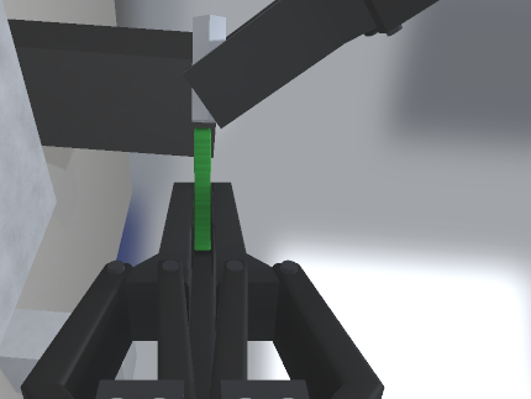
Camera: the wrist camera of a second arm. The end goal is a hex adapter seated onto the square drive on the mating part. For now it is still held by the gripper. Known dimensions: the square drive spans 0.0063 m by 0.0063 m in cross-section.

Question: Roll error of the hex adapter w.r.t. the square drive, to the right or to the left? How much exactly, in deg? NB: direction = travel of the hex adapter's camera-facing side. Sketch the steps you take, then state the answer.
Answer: Across its leading end, its midline runs from (193, 122) to (223, 121)
Matched to the square drive, that would run from (190, 121) to (225, 121)
So it's rolled about 30° to the left
So: 30° left
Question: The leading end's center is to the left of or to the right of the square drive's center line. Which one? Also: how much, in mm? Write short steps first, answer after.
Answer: Leading end at (207, 121), square drive at (202, 128)
Gap along the axis ≈ 2.9 mm
Pushed straight on, it lands at (207, 129)
Its miss has a component of 5.3 px to the right
Scale that way ≈ 2.69 px/mm
Offset = 5.3 / 2.69 = 2.0 mm
So: 2.0 mm right
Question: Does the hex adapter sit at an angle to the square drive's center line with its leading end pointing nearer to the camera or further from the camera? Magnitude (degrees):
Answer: 14° nearer
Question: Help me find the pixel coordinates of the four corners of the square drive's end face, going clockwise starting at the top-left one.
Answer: (195, 127), (209, 127), (209, 130), (195, 130)
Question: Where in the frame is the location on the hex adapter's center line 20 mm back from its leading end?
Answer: (208, 65)
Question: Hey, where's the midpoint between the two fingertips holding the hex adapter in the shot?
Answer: (202, 96)
